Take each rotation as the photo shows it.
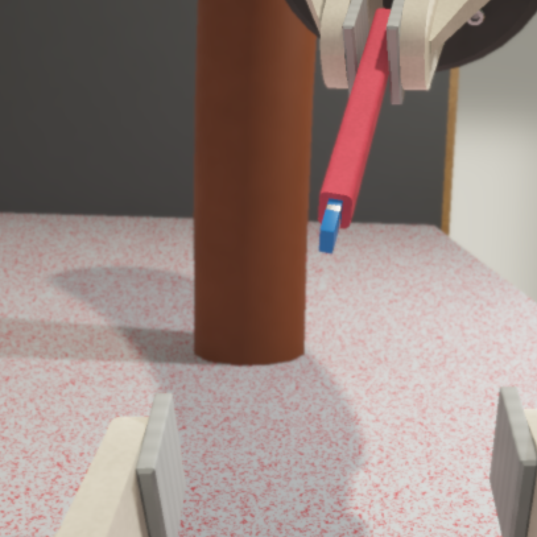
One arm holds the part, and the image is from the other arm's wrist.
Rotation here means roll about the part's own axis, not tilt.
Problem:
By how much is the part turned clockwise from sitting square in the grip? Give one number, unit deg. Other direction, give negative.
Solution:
9
